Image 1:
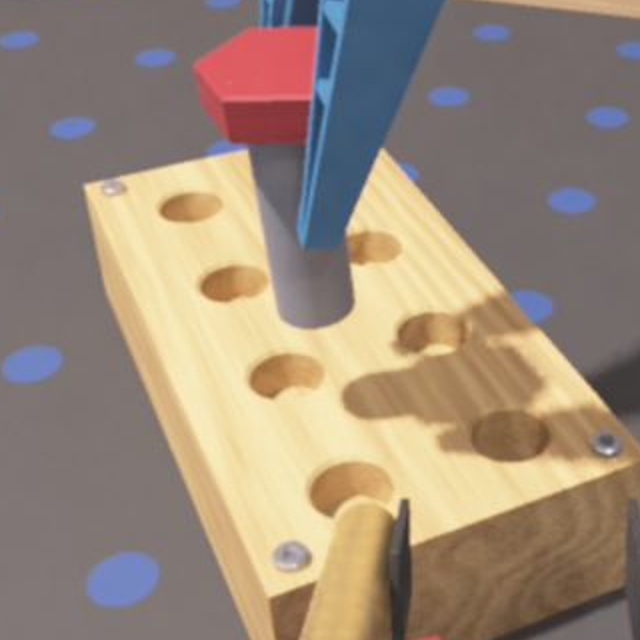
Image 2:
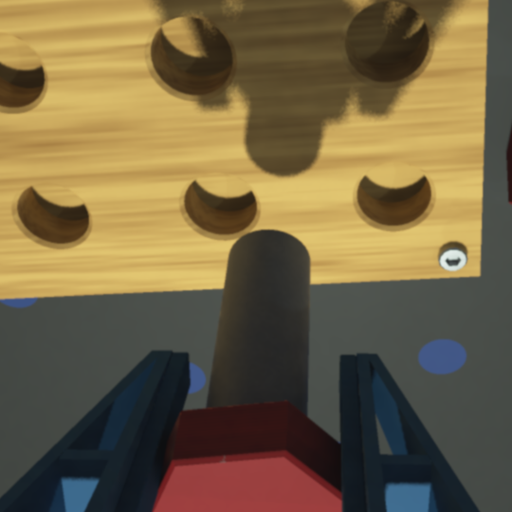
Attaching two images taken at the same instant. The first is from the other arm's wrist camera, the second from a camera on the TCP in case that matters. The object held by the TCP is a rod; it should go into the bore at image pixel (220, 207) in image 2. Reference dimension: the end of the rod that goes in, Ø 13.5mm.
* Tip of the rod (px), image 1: (316, 304)
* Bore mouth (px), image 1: (286, 372)
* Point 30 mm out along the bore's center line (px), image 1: (271, 237)
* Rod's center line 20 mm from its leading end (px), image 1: (301, 207)
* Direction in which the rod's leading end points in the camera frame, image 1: [0.02, 0.80, 0.60]
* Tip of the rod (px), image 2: (269, 261)
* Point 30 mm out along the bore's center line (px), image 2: (192, 308)
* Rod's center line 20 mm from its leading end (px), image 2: (262, 351)
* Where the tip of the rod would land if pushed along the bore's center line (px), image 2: (280, 189)
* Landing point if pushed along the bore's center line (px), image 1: (325, 406)
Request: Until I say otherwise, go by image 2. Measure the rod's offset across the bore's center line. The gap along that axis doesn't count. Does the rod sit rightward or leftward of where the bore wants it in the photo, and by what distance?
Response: Rightward, 10.5 mm
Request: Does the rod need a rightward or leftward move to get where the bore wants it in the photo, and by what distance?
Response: Leftward, 10.5 mm
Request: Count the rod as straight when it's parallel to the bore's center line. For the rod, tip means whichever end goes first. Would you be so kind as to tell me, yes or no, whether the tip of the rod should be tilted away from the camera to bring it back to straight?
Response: Yes
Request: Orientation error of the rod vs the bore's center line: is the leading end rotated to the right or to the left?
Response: Left
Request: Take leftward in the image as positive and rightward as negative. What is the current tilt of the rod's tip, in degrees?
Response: 3°
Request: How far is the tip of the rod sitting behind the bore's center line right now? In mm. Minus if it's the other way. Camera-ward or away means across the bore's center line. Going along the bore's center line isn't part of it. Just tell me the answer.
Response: -6.8
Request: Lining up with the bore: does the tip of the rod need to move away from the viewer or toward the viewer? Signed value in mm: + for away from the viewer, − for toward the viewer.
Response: +6.8
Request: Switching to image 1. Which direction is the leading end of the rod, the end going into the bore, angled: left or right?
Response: right
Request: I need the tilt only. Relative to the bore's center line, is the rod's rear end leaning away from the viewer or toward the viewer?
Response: Toward
